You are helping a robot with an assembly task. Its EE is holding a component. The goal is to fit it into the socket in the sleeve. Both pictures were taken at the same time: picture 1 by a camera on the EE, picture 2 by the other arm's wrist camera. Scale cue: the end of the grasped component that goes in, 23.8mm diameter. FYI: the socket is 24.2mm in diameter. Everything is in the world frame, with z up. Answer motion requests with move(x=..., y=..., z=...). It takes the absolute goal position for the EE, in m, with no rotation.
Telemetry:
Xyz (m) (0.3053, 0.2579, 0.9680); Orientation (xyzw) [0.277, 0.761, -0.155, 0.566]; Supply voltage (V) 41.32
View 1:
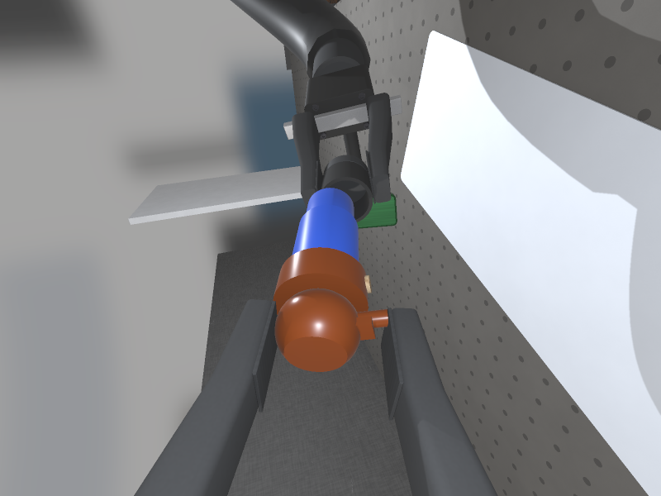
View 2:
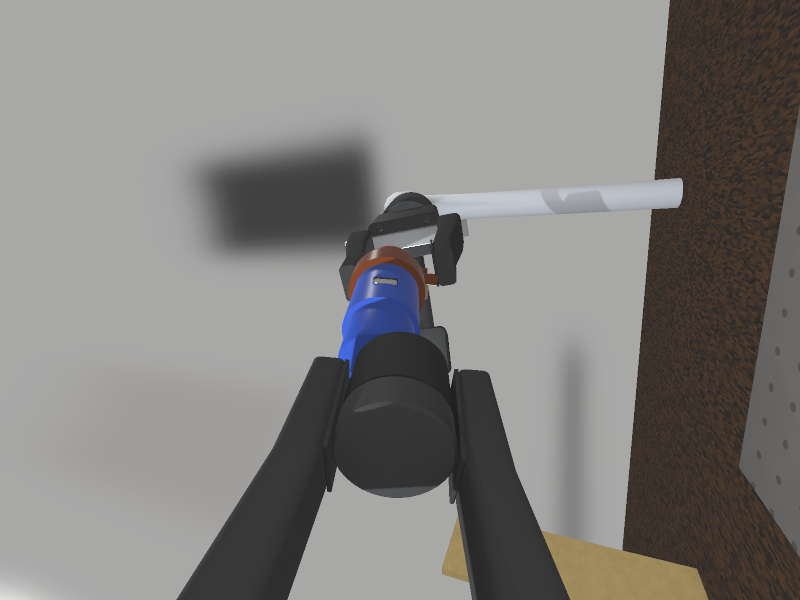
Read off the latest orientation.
[0.277, 0.761, -0.155, 0.566]
